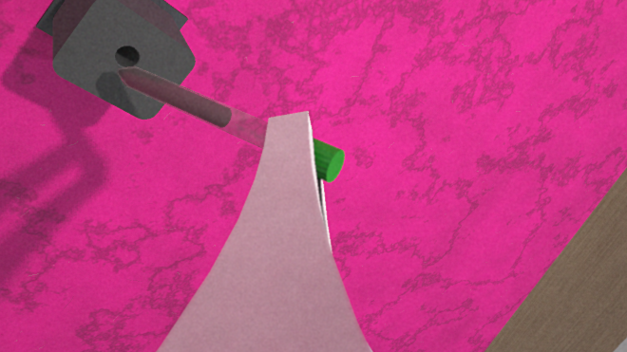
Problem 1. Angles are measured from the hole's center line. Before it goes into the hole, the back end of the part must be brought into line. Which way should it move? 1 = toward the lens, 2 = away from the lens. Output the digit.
1
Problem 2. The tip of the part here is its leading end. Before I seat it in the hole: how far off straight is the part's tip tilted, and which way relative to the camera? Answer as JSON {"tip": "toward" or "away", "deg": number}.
{"tip": "toward", "deg": 4.0}
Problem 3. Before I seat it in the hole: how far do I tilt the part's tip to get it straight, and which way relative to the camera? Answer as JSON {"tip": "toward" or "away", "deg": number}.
{"tip": "away", "deg": 4.0}
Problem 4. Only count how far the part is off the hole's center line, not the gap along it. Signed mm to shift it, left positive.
-4.2 mm
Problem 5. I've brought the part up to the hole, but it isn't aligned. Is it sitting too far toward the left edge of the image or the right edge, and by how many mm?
The left edge, 4.2 mm
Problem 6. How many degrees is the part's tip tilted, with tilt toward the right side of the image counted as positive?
-32.8°
